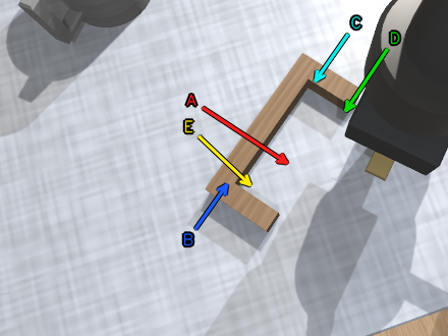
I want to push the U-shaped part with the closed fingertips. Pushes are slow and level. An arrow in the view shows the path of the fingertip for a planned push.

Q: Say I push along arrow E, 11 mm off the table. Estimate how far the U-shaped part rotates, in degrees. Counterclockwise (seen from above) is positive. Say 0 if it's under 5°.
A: 19
